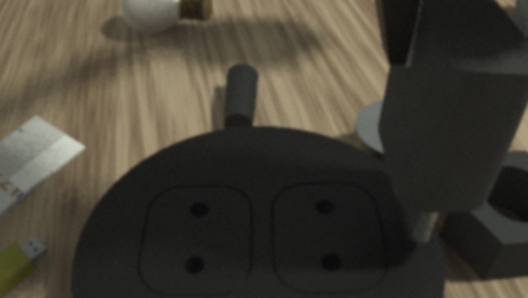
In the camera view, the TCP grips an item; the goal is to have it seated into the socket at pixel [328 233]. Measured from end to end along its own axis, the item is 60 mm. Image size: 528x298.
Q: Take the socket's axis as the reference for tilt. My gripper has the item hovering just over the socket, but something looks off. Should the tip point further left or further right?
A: Further right.
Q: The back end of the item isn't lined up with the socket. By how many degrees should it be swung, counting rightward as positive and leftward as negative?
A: -2°
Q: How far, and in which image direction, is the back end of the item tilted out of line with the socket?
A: 2° to the right
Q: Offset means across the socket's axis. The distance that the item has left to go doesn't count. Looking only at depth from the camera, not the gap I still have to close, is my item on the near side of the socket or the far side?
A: It's on the far side.
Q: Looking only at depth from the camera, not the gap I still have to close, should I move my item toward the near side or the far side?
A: Toward the near side.
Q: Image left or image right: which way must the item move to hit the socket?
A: Image left
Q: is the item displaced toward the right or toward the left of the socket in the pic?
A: toward the right
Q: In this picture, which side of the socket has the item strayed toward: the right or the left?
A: It has strayed toward the right.
